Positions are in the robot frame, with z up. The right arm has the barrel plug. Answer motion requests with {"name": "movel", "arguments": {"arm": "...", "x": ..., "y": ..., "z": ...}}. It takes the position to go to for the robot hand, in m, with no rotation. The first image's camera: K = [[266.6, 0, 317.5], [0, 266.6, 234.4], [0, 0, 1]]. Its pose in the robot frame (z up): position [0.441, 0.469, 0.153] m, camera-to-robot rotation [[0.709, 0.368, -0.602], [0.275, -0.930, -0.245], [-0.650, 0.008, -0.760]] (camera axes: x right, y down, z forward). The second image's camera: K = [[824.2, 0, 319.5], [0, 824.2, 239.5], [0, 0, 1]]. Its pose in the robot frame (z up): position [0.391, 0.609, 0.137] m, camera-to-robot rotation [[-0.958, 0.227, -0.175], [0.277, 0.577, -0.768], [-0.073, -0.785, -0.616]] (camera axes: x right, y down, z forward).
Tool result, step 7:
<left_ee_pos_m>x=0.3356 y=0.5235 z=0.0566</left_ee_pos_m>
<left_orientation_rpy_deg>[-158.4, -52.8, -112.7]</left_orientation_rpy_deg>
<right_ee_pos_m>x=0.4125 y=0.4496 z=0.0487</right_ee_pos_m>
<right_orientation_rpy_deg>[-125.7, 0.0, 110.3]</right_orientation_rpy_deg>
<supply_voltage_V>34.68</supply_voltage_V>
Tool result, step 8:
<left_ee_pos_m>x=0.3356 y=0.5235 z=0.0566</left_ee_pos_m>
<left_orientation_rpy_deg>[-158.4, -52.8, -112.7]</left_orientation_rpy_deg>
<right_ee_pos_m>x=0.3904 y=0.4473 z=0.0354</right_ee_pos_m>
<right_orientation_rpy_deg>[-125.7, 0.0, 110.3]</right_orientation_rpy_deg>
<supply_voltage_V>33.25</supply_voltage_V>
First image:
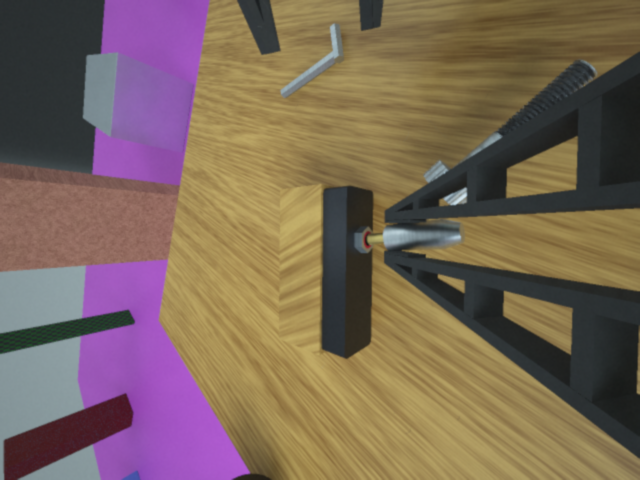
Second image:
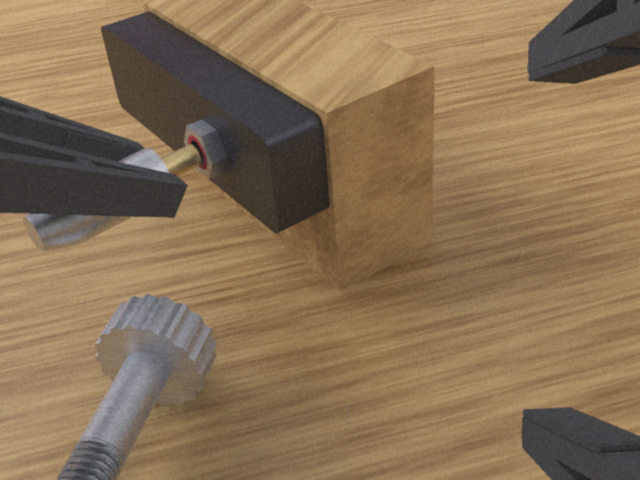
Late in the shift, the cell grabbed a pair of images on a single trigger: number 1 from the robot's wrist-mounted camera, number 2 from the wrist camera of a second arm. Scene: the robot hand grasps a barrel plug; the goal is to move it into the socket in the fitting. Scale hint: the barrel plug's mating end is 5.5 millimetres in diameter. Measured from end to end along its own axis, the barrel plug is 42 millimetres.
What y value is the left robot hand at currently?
0.5235 m
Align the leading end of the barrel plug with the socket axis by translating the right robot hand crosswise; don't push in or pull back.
{"name": "movel", "arguments": {"arm": "right", "x": 0.3905, "y": 0.4471, "z": 0.0355}}
